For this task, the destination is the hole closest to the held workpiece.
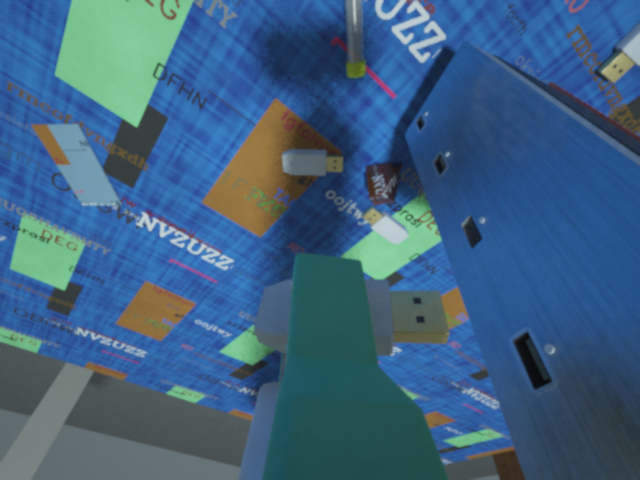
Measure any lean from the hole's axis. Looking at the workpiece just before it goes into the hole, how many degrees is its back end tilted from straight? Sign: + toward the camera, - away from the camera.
-24.1°

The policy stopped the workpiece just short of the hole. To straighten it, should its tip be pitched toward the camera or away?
Its tip should be pitched away from the camera.

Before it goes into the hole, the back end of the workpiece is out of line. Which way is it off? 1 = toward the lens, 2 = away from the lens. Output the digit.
2

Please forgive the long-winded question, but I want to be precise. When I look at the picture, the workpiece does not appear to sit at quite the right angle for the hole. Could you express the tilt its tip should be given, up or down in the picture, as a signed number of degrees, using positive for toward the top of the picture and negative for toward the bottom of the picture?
-16.7°

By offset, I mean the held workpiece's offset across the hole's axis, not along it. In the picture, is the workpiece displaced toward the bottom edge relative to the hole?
No

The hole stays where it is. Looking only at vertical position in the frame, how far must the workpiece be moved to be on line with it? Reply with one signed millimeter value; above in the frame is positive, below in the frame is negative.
-3.6 mm

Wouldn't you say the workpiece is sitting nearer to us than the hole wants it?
No

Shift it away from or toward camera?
Toward
